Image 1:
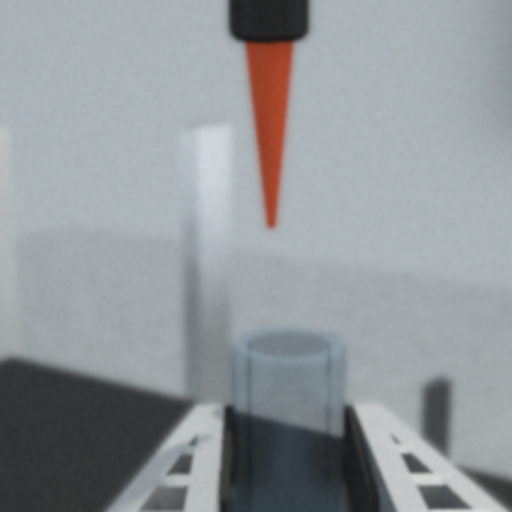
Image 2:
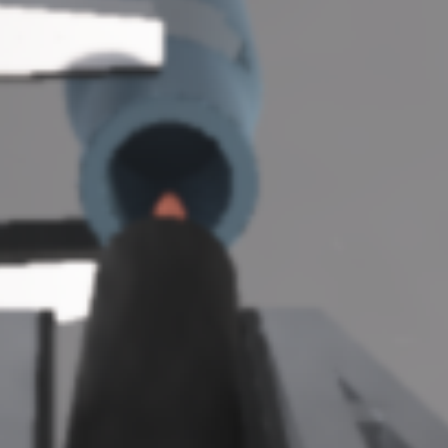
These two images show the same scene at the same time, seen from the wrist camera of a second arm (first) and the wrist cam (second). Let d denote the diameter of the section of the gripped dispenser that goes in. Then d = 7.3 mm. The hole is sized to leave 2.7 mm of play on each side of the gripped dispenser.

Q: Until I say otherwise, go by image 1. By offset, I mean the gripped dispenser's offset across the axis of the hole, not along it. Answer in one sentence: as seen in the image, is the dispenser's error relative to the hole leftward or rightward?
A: Its error is leftward.

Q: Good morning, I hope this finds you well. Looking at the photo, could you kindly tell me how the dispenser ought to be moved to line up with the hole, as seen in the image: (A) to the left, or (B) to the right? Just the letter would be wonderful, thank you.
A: B

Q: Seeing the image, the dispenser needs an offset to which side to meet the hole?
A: The right

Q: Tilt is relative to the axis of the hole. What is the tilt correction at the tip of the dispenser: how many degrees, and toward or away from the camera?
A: 2° toward the camera

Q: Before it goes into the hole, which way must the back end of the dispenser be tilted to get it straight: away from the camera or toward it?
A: The back end must be tilted 2° away from the camera.
